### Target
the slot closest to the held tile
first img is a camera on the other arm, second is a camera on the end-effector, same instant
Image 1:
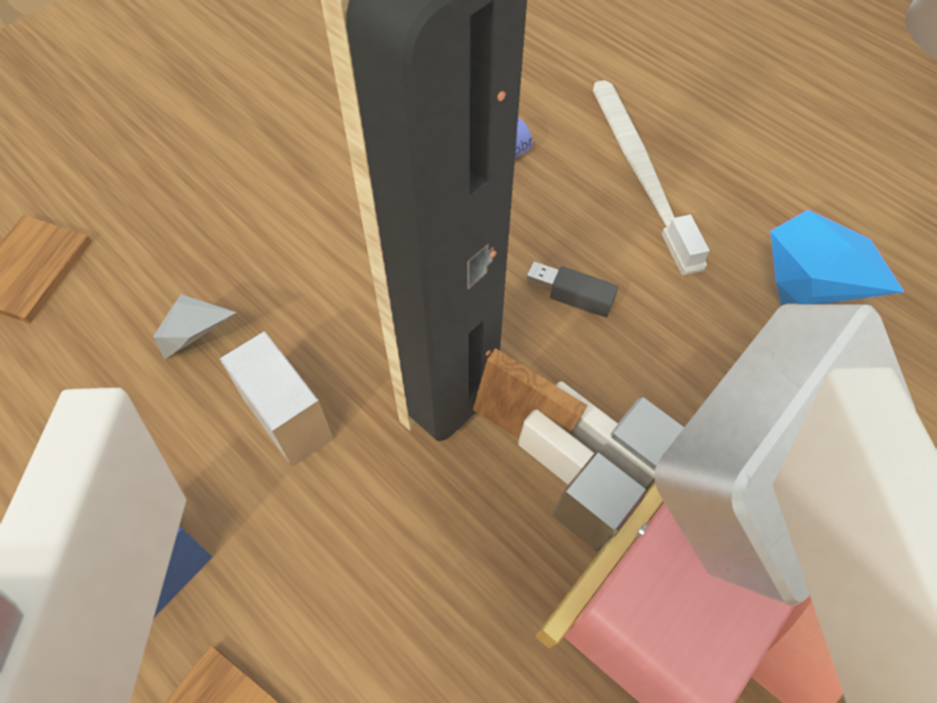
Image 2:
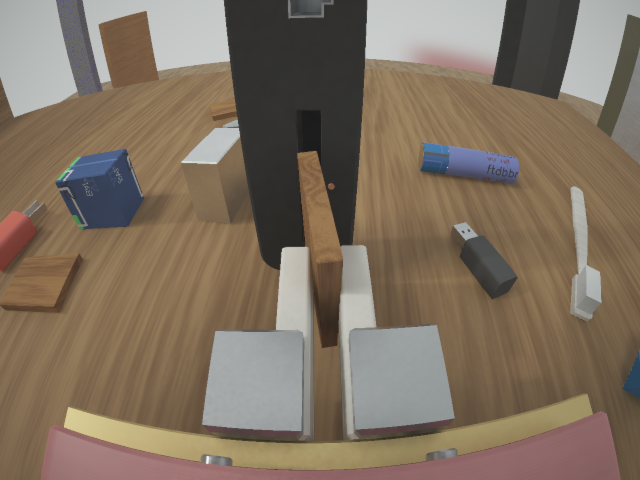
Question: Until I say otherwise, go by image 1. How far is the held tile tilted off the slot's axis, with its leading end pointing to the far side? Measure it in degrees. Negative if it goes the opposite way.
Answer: -11.2
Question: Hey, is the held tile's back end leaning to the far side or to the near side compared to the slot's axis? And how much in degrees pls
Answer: far side, 11.2°
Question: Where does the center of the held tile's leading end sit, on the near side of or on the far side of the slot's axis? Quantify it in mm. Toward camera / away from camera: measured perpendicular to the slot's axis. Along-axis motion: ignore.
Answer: far side, 7.4 mm
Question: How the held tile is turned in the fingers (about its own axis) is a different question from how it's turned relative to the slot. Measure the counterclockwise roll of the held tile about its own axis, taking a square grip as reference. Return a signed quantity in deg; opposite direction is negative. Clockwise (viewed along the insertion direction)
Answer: -0.2
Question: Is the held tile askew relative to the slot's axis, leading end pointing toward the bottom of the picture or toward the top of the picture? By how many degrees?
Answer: down, 7.5°
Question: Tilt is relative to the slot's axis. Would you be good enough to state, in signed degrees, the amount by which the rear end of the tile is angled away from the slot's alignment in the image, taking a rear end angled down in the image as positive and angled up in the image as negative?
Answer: -7.5°
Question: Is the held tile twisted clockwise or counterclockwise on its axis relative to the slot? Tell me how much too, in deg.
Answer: counterclockwise, 1.3°
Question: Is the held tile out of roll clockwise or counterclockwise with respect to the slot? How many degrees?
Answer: counterclockwise, 1.3°
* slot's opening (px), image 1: [475, 364]
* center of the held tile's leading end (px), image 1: [483, 381]
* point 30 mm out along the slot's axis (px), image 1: [541, 418]
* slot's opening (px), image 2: [310, 185]
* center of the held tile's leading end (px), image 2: [310, 213]
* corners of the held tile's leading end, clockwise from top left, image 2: [297, 152], [316, 150], [320, 256], [306, 258]
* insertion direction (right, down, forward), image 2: [0.04, -0.69, 0.72]
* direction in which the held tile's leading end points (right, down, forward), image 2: [-0.15, -0.77, 0.62]
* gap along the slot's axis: 3.7 mm
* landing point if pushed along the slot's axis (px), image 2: [311, 206]
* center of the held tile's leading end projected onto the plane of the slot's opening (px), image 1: [475, 375]
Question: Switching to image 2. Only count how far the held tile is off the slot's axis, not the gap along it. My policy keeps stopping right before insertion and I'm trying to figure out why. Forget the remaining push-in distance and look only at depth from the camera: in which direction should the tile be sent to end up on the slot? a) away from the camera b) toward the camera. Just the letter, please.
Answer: b
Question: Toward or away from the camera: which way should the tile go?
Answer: Toward the camera
